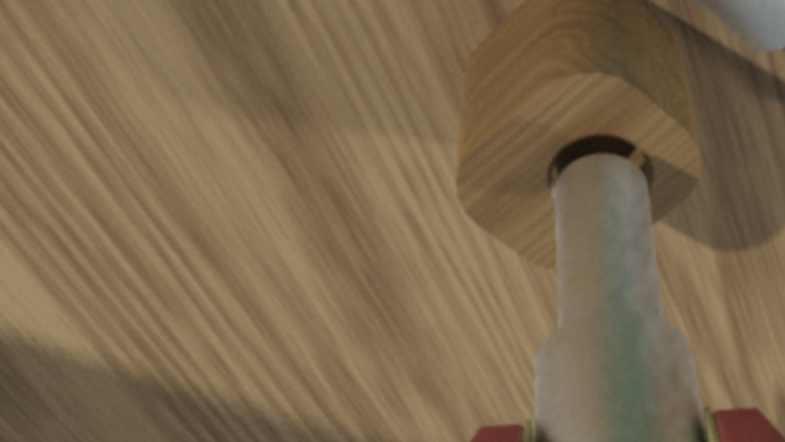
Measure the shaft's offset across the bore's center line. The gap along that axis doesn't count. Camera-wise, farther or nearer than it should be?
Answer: Nearer
